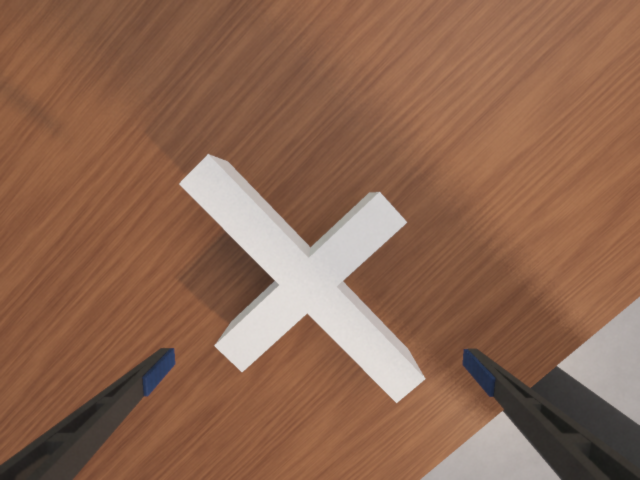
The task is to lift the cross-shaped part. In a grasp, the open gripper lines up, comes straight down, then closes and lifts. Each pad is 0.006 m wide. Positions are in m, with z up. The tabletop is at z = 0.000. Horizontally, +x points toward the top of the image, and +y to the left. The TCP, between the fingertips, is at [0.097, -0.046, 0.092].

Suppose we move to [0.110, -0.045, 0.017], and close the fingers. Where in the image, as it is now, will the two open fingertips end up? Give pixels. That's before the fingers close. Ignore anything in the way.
[232, 266] and [400, 266]

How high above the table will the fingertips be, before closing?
0.017 m

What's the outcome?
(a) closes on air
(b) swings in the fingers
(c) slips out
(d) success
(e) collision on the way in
d
